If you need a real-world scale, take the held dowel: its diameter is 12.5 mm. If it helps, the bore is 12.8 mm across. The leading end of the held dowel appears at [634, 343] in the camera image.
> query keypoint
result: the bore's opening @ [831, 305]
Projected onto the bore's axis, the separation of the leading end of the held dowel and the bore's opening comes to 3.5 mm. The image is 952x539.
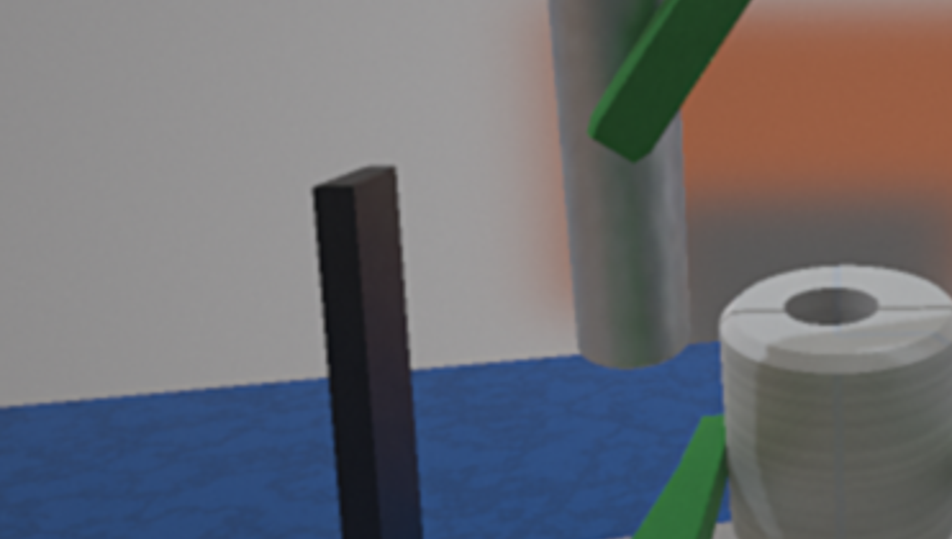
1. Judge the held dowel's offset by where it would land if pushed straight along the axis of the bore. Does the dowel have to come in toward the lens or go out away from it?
out
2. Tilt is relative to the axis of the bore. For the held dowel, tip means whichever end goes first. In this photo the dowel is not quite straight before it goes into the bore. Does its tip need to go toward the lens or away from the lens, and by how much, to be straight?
Toward the lens, 3°
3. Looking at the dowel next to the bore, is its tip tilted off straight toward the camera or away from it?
Its tip is tilted off away from the camera.
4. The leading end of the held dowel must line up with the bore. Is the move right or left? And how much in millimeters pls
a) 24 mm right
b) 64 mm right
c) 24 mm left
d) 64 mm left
a
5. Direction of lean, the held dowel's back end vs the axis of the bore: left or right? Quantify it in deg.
Right, 2 degrees
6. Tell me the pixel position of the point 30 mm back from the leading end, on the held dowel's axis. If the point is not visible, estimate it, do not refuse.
[618, 87]
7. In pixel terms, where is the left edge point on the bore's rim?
[783, 308]
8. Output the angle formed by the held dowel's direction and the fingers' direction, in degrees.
37 degrees
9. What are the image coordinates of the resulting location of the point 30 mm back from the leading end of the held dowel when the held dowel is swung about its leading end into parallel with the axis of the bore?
[610, 83]
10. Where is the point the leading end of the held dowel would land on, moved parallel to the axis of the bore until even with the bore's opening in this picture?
[637, 371]
